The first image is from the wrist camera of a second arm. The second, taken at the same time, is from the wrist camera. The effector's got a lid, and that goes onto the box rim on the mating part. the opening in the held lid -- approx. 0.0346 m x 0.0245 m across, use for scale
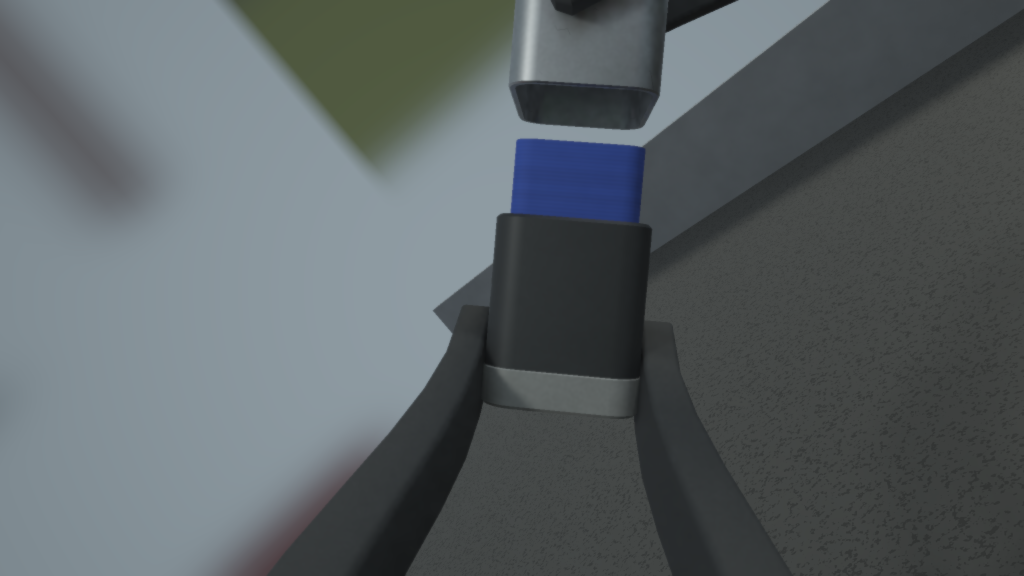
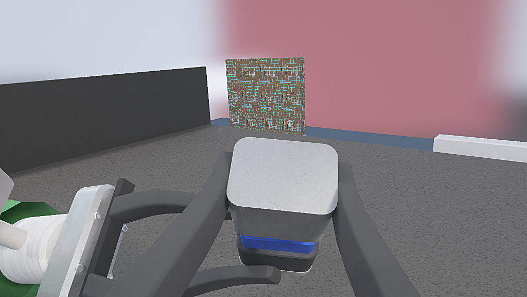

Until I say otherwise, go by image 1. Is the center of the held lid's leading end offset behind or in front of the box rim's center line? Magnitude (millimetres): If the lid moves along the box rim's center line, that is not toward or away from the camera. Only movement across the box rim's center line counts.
0.3 mm in front
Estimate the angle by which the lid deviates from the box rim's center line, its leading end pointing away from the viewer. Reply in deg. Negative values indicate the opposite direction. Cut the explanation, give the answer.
0
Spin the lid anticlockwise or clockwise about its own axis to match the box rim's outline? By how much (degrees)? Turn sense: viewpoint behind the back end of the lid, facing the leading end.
0 deg
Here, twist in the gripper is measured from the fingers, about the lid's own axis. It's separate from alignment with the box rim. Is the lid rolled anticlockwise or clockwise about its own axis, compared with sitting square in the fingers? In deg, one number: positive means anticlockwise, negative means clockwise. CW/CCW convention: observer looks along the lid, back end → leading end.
0
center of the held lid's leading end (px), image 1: (582, 109)
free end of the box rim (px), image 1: (579, 156)
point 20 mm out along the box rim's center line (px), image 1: (588, 53)
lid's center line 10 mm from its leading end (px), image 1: (586, 57)
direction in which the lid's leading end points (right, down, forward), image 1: [-0.08, 1.00, 0.03]
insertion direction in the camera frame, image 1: [-0.08, 1.00, 0.03]
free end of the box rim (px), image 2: (280, 216)
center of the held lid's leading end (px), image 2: (280, 207)
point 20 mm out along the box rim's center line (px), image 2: (281, 198)
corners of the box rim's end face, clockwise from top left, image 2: (245, 188), (318, 195), (317, 246), (238, 237)
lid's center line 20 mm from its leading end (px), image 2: (282, 187)
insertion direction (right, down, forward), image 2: [0.00, 0.50, 0.86]
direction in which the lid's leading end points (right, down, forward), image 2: [0.00, 0.50, 0.86]
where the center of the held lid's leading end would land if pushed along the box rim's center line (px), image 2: (279, 215)
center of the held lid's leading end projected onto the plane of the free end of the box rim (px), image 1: (578, 155)
